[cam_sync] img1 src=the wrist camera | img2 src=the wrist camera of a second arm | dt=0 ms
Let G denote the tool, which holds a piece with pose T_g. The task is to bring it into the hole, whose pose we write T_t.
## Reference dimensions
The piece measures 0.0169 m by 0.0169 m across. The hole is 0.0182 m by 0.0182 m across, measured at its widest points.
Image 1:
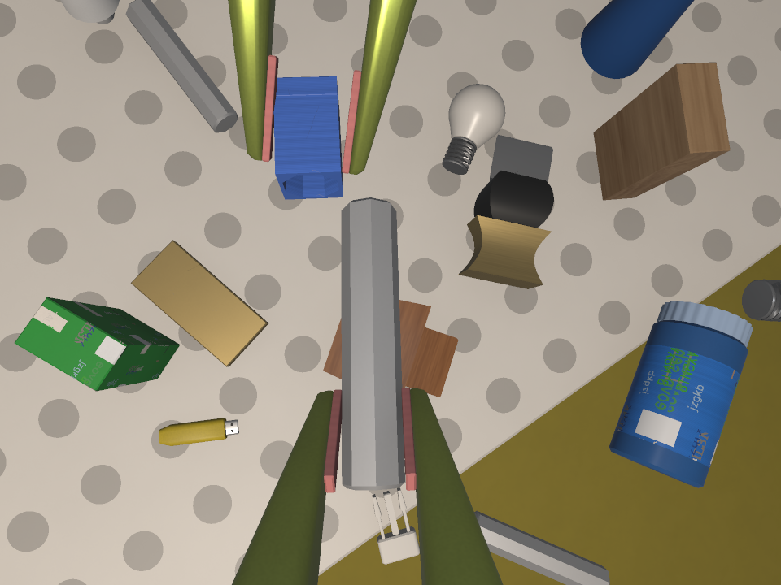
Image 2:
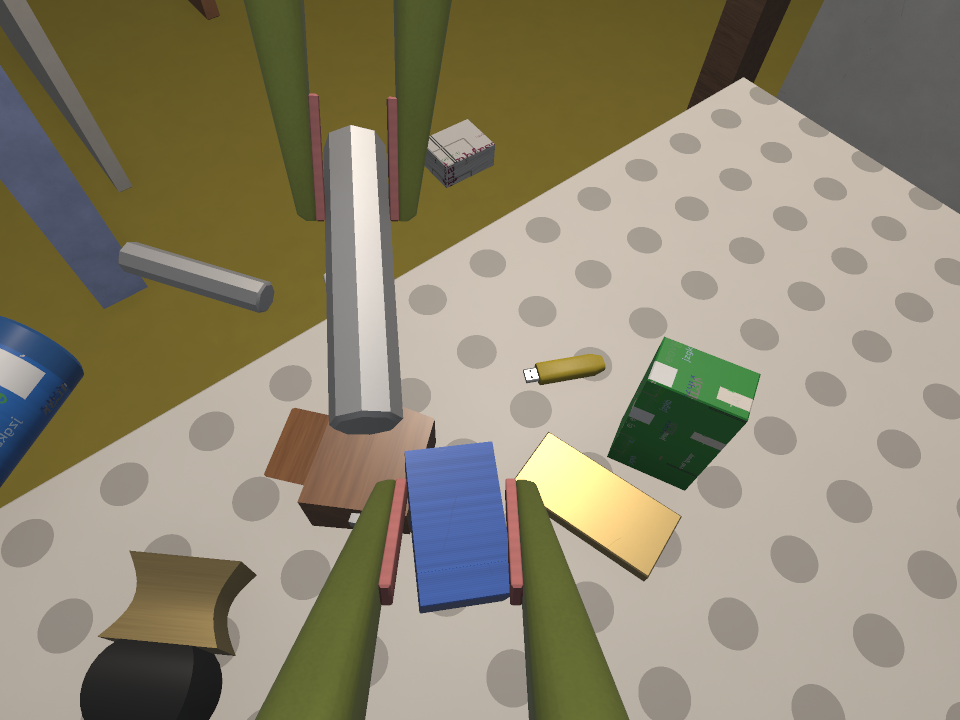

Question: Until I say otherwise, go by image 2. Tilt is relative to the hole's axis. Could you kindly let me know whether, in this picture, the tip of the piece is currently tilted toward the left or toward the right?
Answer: The tip is tilted toward the left.
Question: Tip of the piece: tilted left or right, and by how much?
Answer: Left by 2°
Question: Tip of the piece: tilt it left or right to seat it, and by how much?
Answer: Right by 2°
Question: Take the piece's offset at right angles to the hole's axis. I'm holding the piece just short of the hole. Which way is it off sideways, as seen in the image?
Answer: Left.
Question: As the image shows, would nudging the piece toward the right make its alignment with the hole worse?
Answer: No
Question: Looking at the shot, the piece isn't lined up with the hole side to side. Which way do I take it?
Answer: Right
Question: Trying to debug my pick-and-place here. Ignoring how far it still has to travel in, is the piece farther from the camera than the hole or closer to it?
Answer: Closer
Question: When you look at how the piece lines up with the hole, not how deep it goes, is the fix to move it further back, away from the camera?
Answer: Yes
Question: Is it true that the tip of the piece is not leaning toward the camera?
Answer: Yes
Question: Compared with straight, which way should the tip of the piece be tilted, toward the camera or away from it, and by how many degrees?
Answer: Toward the camera, 3°
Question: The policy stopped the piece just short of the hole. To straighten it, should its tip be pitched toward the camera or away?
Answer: Its tip should be pitched toward the camera.
